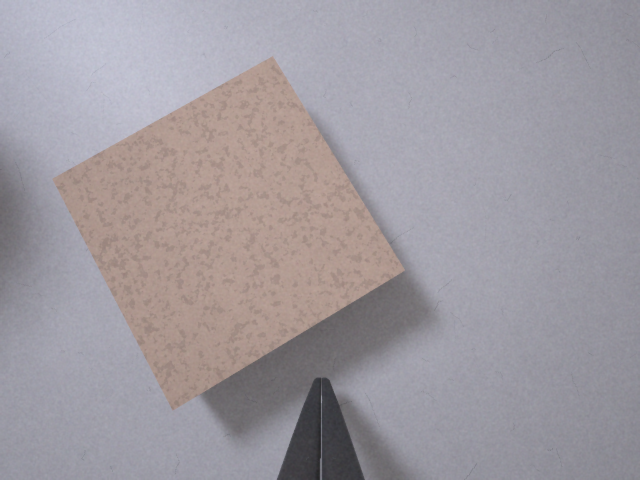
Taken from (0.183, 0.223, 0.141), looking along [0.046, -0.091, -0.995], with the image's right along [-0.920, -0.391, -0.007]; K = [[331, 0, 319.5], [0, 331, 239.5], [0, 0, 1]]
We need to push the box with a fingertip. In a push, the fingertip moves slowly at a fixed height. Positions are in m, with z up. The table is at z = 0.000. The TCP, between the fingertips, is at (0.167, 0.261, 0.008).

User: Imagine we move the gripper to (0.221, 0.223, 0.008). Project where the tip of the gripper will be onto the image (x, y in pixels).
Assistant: (235, 237)

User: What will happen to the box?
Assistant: It slides along with almost no turn.

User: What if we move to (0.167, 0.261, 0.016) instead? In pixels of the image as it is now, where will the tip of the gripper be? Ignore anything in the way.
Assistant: (321, 387)

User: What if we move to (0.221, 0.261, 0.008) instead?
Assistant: (195, 324)
